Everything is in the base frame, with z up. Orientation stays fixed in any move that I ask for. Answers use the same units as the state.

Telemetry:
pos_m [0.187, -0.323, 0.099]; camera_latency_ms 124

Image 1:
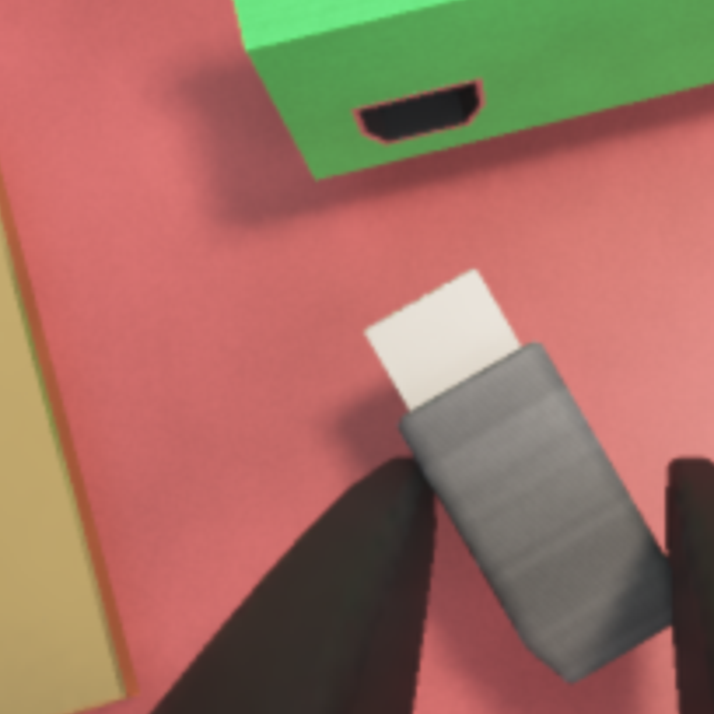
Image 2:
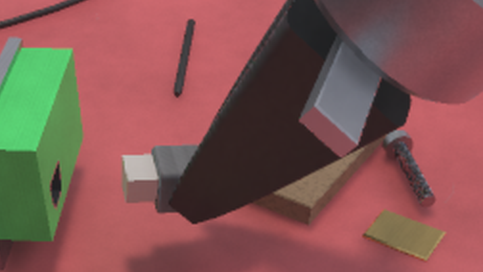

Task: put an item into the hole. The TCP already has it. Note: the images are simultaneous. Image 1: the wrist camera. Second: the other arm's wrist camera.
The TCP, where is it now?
[0.187, -0.323, 0.099]
